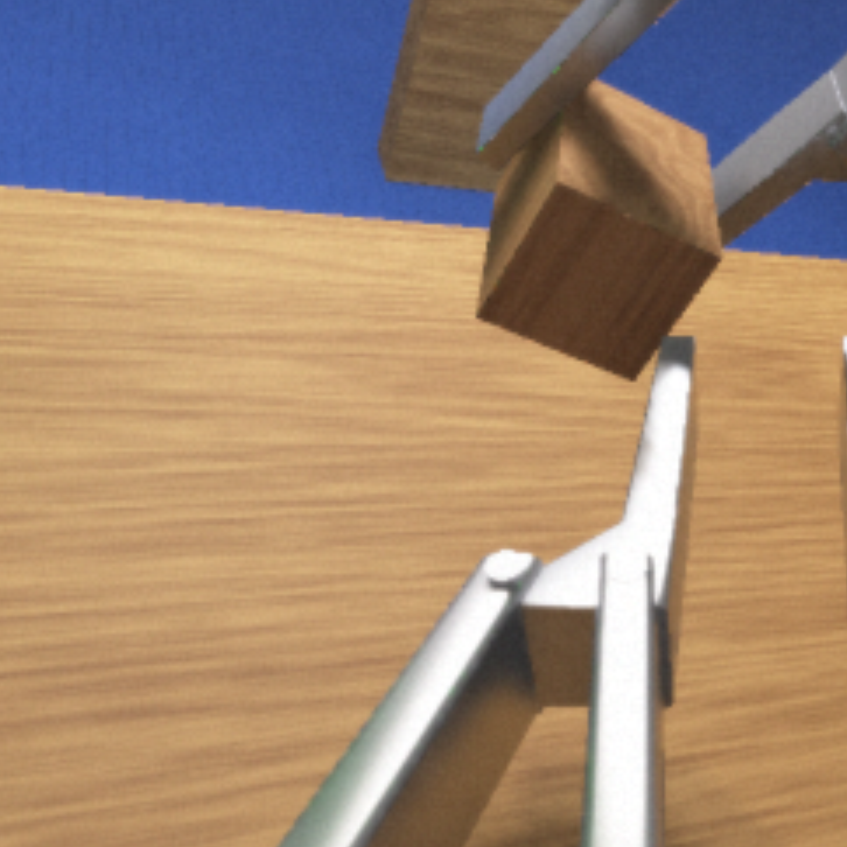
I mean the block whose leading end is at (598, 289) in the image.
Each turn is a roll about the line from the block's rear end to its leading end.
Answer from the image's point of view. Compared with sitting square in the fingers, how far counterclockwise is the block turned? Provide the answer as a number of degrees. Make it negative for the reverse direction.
+15
